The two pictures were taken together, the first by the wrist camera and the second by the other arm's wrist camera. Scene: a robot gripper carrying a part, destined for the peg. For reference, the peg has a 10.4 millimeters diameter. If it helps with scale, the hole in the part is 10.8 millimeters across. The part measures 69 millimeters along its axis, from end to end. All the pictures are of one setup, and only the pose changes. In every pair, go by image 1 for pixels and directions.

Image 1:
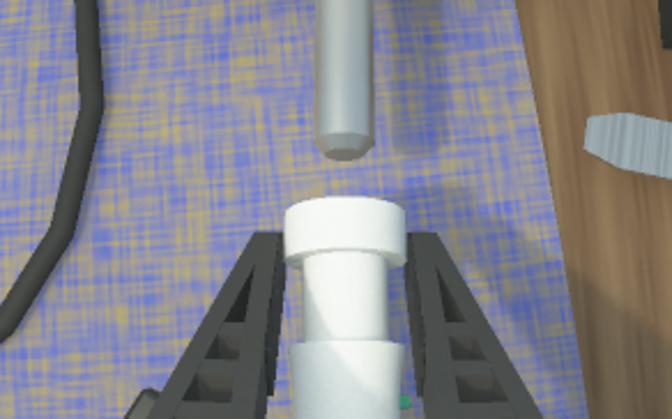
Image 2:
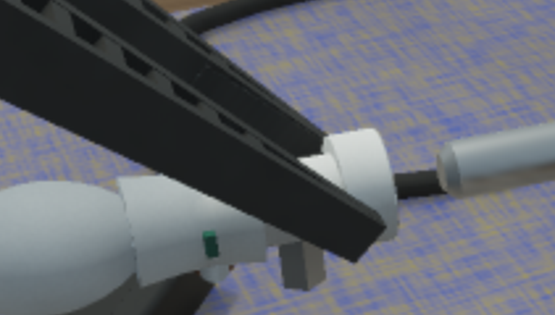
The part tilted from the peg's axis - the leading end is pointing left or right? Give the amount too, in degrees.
Left, 0.3°
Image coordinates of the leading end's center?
(345, 213)
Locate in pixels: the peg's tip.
(344, 154)

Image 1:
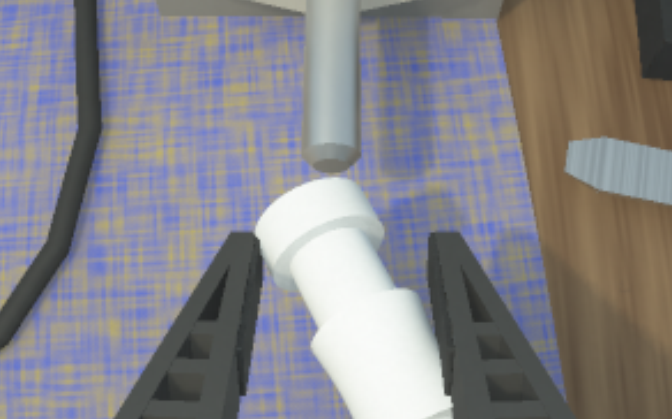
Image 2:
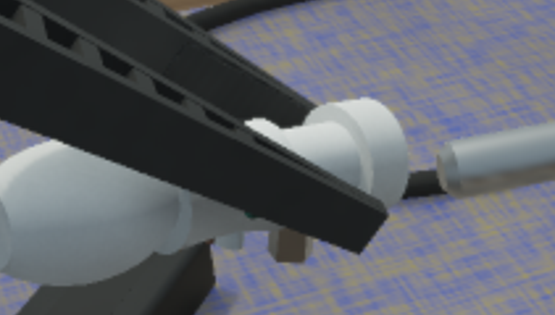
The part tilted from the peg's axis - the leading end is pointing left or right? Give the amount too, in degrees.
Left, 24.3°
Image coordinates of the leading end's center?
(309, 216)
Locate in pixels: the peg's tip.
(331, 166)

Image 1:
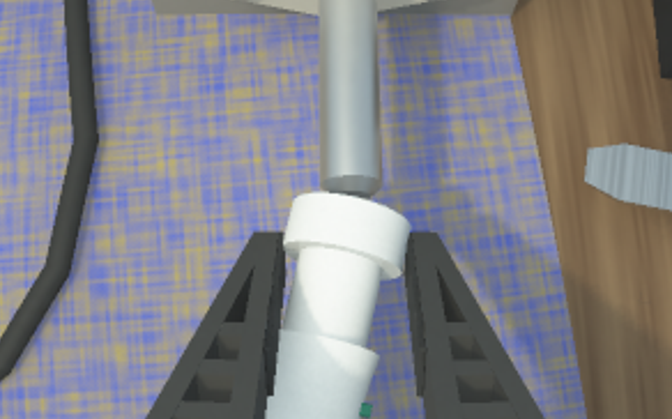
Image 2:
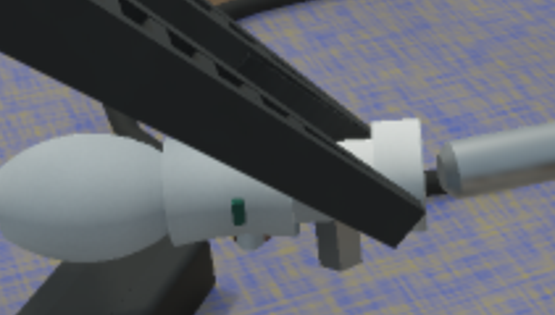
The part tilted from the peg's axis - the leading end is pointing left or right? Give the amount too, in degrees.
Right, 13.4°
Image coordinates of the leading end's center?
(351, 214)
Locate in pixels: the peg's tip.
(351, 196)
